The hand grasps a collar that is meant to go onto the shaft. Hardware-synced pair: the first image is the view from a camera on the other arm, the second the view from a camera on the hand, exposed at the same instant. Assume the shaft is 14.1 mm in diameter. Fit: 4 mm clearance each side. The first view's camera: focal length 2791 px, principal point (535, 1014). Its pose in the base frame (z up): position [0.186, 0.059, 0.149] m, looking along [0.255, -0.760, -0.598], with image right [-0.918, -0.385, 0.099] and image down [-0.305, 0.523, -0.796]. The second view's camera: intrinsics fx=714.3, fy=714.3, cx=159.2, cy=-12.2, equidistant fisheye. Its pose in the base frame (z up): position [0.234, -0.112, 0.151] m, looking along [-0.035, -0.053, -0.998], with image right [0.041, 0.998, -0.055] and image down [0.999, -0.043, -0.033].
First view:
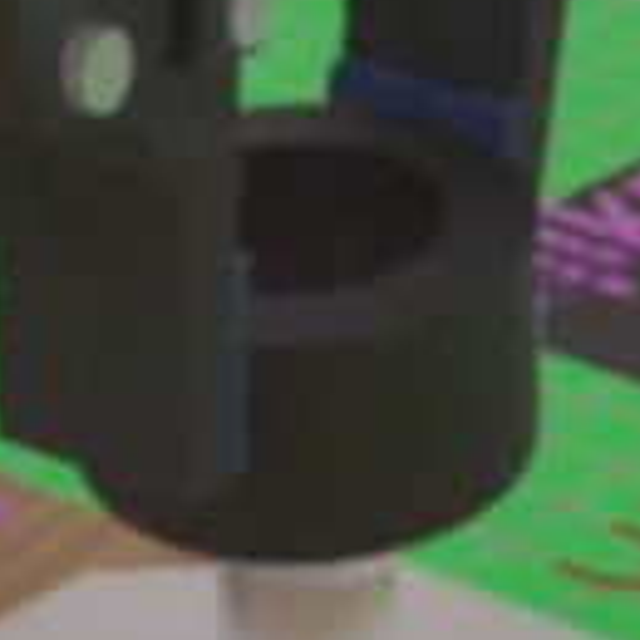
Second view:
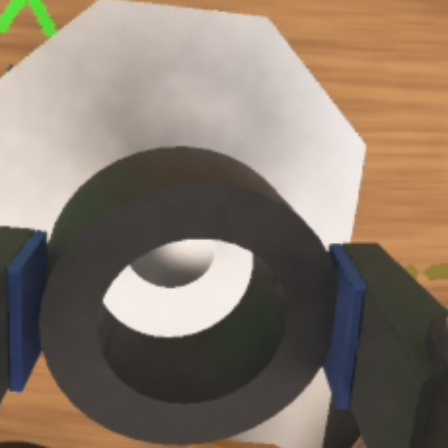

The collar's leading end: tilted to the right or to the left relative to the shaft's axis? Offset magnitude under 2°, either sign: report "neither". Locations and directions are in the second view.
left
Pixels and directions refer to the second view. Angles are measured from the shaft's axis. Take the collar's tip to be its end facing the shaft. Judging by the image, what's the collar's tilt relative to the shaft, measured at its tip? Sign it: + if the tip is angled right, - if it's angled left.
-9.6°
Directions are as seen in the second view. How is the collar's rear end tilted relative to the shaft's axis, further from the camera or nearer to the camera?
further
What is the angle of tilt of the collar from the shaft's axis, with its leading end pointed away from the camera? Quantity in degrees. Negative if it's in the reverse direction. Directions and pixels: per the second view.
-1.6
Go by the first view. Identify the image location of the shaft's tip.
(308, 541)
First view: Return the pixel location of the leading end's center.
(307, 433)
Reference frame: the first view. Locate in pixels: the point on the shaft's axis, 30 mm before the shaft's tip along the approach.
(330, 163)
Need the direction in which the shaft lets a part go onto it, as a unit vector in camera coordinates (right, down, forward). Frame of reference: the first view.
[-0.10, 0.80, 0.60]
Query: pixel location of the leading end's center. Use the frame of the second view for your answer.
(174, 267)
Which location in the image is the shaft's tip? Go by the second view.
(169, 245)
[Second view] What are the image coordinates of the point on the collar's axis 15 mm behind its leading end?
(190, 315)
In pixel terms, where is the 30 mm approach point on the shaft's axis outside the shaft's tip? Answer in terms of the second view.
(158, 329)
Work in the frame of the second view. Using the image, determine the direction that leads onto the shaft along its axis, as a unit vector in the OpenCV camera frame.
[0.05, 0.03, 1.00]
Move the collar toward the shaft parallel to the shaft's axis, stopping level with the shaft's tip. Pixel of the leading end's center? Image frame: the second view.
(176, 246)
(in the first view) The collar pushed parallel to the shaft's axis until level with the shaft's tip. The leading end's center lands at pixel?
(301, 546)
